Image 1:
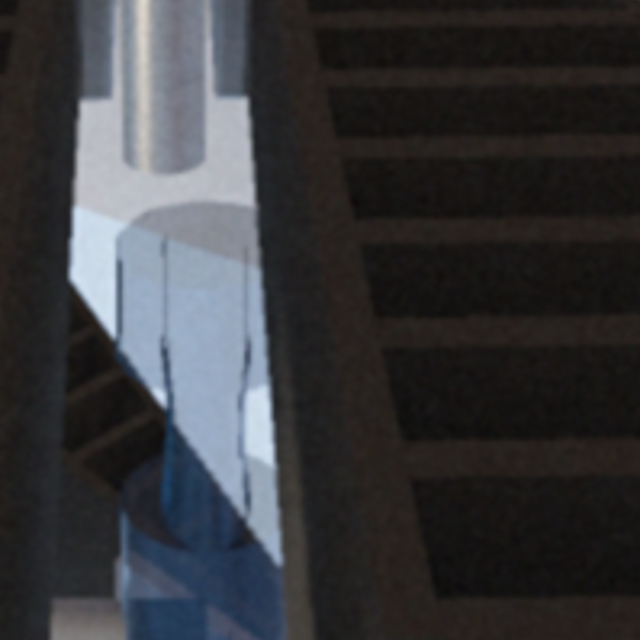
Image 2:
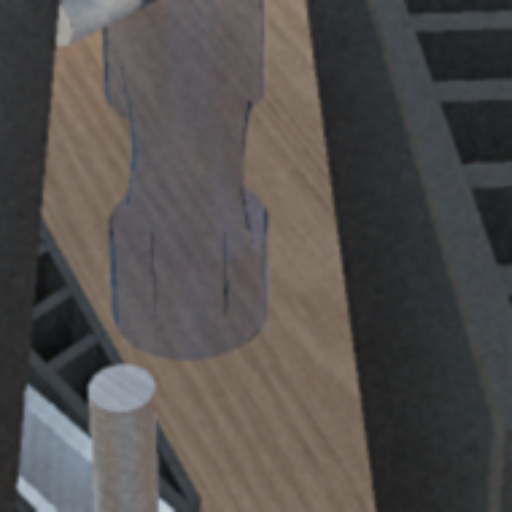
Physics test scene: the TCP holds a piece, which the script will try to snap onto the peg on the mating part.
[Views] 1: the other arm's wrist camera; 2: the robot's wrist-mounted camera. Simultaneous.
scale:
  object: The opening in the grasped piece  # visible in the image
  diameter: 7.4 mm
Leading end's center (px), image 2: [190, 308]
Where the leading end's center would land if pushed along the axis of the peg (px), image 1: [205, 120]
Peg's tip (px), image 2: [121, 387]
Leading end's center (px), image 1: [205, 241]
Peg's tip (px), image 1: [164, 156]
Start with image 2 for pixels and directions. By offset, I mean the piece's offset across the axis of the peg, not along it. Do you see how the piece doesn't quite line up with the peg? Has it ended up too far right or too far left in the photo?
It's ended up too far right.
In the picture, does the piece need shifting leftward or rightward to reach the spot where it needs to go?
It needs shifting leftward.
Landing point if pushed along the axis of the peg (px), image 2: [193, 401]
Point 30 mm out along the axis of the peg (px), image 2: [111, 134]
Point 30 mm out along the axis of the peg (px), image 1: [167, 481]
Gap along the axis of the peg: 11.3 mm
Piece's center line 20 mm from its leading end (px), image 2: [186, 133]
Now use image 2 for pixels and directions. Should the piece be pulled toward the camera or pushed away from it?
pushed
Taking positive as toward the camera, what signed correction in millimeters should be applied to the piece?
-2.6 mm
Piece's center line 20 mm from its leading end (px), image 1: [206, 446]
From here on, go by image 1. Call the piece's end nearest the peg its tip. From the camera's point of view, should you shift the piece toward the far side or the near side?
The near side
